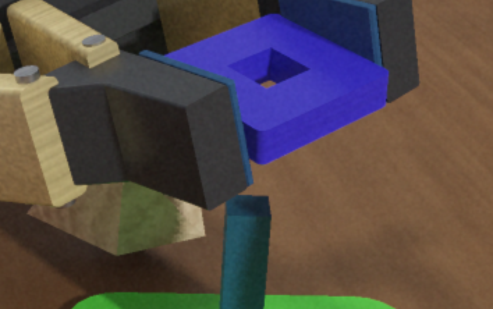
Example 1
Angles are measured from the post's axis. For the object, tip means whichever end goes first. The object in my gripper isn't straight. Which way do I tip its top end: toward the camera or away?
Away from the camera.
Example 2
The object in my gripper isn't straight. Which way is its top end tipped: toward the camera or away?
Toward the camera.
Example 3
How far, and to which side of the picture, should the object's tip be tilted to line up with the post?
3° to the left
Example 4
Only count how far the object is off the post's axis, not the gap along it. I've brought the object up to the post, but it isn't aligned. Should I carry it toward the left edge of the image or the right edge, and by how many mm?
The left edge, 2 mm
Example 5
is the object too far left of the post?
no
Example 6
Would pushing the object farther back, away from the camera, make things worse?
Yes
